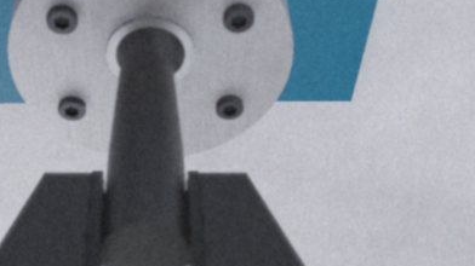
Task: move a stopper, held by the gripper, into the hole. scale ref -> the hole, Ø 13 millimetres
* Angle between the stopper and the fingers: 2.1°
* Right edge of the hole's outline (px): [185, 55]

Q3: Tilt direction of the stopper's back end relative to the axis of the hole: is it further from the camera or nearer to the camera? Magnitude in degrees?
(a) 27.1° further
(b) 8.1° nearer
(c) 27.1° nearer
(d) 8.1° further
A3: b

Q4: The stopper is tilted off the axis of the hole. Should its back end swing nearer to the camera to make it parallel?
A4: No
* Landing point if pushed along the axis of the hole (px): [146, 52]
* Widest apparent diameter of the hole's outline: 70 px
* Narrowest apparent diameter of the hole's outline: 54 px
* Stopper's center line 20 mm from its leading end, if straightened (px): [146, 156]
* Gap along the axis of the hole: 6.1 mm
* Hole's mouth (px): [150, 55]

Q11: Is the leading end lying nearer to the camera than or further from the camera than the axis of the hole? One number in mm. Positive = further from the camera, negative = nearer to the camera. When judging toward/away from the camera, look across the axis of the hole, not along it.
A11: -0.6

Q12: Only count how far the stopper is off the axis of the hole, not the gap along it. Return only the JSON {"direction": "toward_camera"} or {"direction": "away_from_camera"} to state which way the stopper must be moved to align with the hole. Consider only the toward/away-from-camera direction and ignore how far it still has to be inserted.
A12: {"direction": "away_from_camera"}
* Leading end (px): [146, 74]
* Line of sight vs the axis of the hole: 39.9°

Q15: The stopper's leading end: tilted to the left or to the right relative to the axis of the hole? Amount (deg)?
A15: 0.3° right
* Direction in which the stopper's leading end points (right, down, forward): [0.01, -0.69, 0.72]
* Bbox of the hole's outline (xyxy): [115, 27, 185, 81]

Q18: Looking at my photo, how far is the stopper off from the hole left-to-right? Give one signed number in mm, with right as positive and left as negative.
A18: -0.7 mm
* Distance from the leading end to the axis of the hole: 0.9 mm
